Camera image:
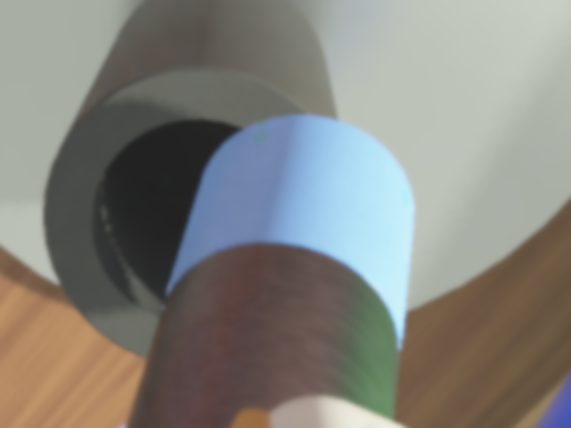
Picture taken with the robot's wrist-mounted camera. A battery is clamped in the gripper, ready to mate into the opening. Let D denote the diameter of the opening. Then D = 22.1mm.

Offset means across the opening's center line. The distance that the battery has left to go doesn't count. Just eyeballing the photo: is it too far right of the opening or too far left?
It's too far right.
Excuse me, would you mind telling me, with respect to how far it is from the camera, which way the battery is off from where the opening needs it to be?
Too near the camera
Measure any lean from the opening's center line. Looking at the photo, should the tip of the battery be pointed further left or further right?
It should be pointed further left.
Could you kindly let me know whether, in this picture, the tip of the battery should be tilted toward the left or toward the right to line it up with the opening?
The tip should be tilted toward the left.
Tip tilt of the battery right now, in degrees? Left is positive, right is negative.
-7°
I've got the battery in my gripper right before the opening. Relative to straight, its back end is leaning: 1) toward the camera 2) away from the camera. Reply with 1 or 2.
2
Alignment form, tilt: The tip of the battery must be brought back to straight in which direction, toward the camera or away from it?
The tip must be brought back 16° away from the camera.
